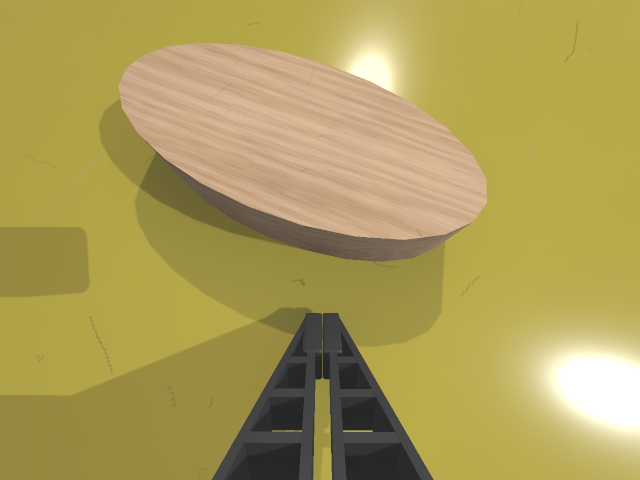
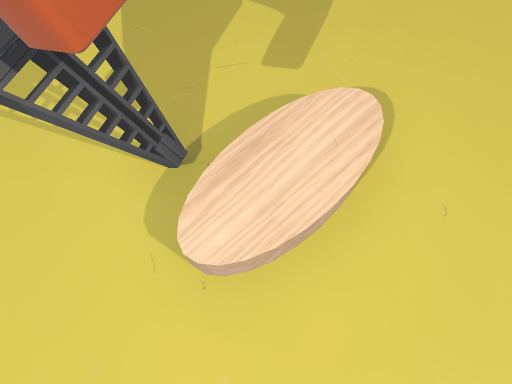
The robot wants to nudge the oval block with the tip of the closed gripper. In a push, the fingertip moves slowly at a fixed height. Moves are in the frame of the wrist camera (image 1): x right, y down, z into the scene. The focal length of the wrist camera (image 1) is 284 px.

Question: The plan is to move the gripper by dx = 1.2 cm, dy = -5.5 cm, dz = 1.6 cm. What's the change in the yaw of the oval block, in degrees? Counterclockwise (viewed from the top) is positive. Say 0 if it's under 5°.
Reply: 19

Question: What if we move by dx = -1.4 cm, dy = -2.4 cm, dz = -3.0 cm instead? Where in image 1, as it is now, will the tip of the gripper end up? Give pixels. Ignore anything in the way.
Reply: (274, 273)

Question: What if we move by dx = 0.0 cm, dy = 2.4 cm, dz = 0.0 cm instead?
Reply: (322, 385)
